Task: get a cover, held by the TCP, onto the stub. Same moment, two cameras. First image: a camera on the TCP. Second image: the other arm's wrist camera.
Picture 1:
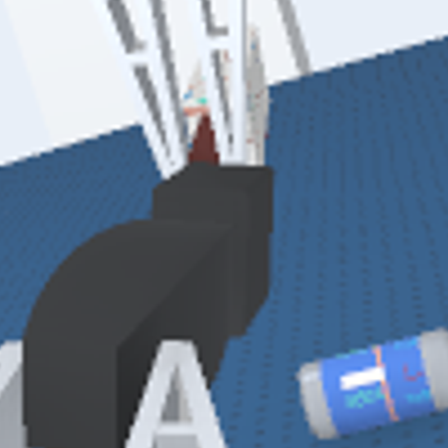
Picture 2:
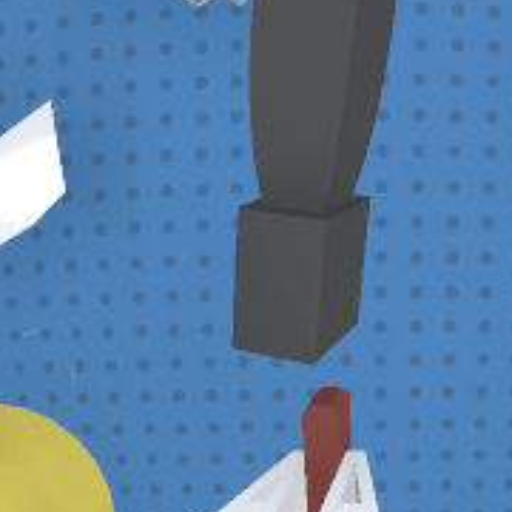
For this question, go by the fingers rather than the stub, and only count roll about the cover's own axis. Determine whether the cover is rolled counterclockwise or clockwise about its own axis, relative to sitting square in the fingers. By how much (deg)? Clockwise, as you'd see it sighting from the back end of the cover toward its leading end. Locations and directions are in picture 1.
2.7 degrees clockwise

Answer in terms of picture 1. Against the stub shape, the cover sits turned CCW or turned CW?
CW

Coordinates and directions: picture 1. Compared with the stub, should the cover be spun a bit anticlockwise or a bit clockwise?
anticlockwise

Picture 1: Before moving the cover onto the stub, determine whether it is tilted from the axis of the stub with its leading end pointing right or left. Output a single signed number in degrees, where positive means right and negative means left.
9.5

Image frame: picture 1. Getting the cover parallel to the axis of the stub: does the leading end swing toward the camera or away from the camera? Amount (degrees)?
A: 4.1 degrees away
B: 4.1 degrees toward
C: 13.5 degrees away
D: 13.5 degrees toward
B

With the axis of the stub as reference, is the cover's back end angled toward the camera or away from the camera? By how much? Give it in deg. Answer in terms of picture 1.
4.1 degrees toward
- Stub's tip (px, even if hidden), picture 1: (206, 216)
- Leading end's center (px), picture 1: (228, 230)
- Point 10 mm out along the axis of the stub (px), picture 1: (202, 236)
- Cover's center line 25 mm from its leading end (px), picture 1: (190, 271)
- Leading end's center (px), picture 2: (297, 335)
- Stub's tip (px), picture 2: (325, 396)
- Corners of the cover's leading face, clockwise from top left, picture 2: (229, 348), (284, 309), (359, 323), (314, 366)
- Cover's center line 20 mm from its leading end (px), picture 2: (307, 204)
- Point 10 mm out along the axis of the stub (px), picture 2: (323, 331)
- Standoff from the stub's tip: 9.5 mm
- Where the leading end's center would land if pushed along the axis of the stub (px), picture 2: (300, 396)
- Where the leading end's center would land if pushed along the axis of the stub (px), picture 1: (231, 211)
